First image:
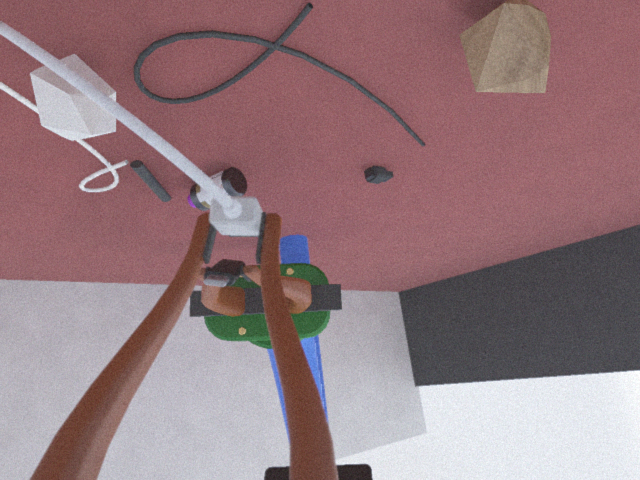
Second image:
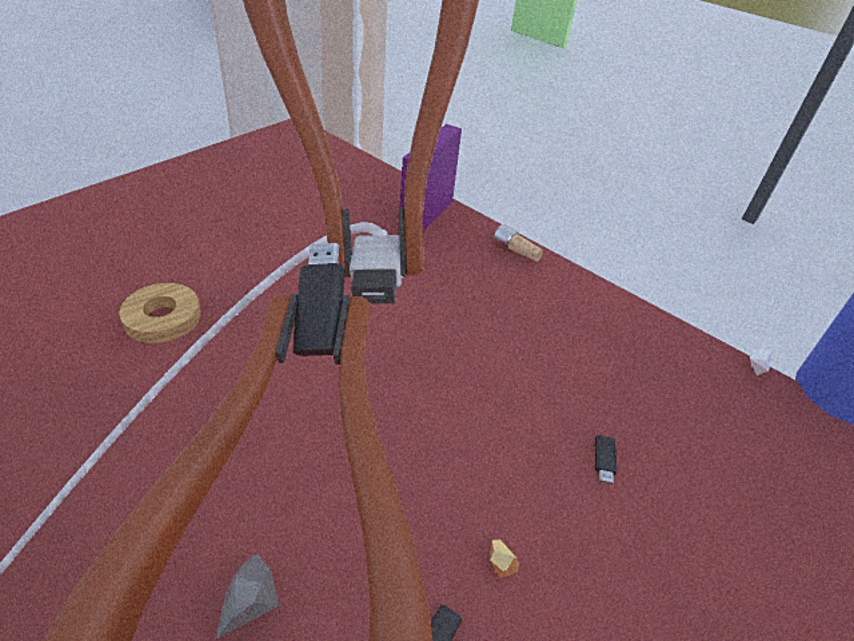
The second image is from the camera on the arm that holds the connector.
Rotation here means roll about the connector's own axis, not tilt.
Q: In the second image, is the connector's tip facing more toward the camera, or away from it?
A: away
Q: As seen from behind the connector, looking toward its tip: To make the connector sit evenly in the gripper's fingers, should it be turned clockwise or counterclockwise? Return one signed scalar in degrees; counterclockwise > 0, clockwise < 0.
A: -9
